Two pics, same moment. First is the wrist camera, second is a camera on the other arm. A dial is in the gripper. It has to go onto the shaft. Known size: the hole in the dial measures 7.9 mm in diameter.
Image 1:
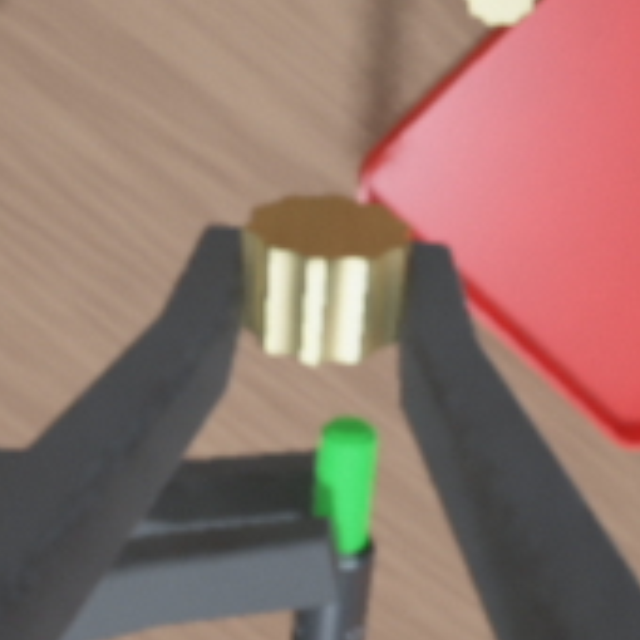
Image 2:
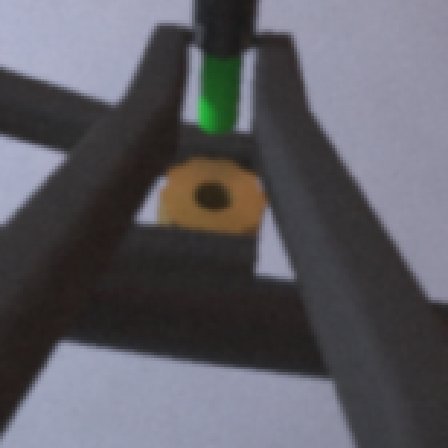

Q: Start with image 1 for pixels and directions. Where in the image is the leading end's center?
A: x=320, y=322
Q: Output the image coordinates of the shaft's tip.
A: x=349, y=425
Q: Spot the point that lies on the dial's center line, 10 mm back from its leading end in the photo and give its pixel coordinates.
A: x=325, y=251
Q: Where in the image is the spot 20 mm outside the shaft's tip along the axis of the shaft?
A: x=361, y=287
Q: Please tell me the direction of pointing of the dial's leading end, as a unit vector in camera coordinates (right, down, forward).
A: [-0.04, 0.87, 0.48]
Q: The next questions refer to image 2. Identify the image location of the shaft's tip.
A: x=217, y=123
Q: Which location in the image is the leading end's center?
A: x=213, y=196
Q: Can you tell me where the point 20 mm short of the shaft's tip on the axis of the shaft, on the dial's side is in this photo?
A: x=212, y=196
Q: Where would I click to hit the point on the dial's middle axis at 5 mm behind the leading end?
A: x=210, y=213
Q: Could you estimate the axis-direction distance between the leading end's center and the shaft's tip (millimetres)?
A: 14.7
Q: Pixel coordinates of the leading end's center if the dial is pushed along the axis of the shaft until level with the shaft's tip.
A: x=217, y=141
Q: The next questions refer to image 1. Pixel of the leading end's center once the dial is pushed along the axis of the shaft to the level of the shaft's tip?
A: x=312, y=421
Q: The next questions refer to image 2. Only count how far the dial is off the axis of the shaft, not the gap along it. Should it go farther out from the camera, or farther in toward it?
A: Farther out from the camera, 4.9 mm.
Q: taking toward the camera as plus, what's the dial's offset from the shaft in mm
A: +4.9 mm
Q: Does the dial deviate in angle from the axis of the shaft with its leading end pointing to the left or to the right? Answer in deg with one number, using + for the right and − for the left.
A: 3
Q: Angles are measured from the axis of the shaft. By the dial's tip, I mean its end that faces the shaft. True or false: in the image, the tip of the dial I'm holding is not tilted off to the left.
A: True
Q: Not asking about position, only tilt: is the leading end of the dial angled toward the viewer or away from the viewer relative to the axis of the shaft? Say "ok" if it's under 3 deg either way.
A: ok
